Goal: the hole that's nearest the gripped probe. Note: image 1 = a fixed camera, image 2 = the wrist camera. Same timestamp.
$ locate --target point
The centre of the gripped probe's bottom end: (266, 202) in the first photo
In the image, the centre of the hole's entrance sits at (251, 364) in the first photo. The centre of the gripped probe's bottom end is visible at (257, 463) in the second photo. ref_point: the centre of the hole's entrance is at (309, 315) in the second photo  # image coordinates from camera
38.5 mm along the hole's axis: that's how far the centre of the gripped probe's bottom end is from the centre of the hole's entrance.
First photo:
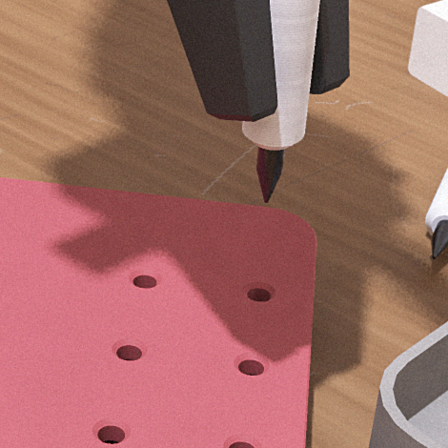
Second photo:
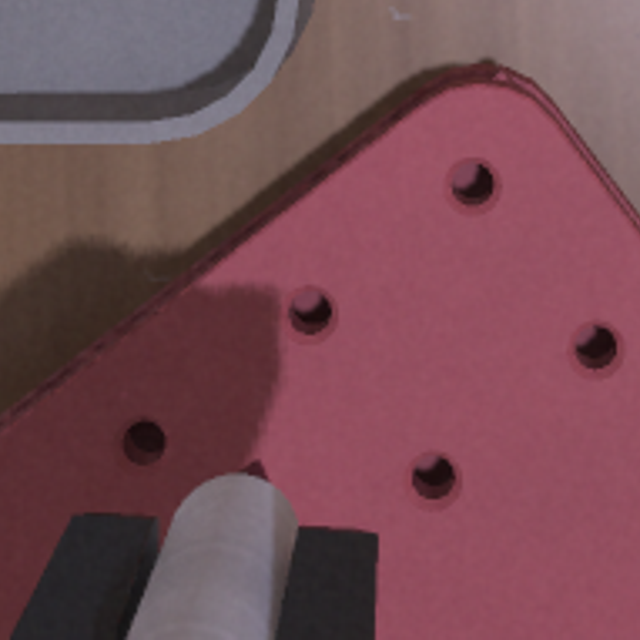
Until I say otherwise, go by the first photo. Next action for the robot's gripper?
Move the gripped probe 1 mm right and 1 mm closer to the camera. Then guide it straight in.
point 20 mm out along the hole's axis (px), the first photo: (260, 284)
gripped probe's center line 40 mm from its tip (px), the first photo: (285, 10)
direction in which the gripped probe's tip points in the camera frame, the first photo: [-0.03, 0.81, 0.59]
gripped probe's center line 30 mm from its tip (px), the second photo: (208, 627)
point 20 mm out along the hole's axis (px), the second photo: (286, 378)
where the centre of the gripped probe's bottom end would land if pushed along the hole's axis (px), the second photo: (306, 325)
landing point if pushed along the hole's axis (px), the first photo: (248, 360)

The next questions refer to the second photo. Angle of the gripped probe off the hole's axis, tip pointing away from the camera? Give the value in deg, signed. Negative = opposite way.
1
